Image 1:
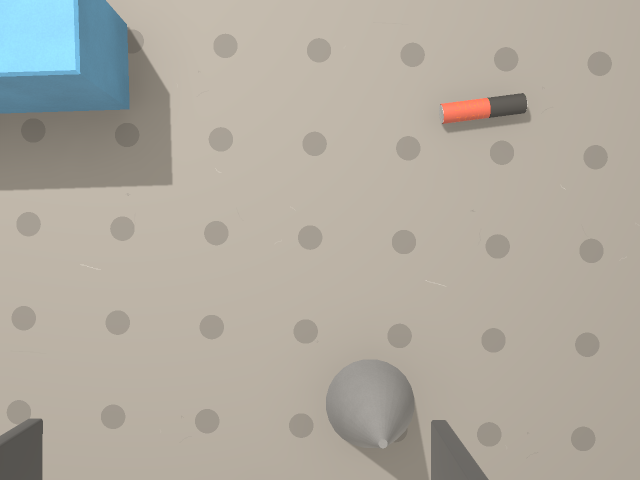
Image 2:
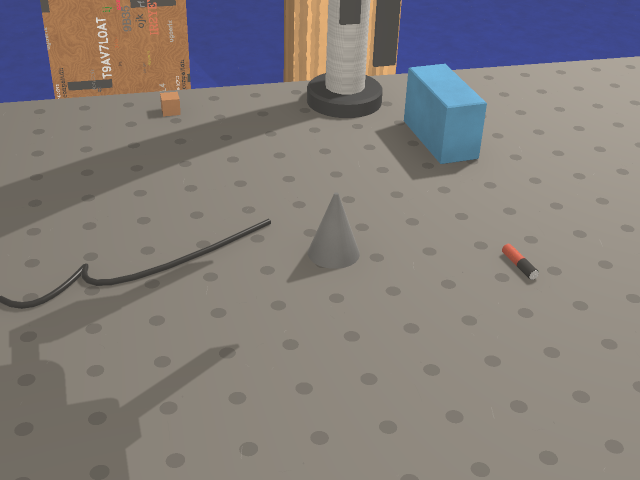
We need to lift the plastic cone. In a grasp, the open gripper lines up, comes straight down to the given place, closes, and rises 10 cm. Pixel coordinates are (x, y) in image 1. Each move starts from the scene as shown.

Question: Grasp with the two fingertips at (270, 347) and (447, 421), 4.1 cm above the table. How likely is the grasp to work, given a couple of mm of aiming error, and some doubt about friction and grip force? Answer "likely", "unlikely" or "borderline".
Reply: unlikely

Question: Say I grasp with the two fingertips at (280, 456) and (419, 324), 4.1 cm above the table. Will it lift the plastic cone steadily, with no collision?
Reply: No

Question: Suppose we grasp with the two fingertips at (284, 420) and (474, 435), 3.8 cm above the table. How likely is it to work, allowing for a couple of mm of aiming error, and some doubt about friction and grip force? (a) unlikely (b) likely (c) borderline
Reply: b
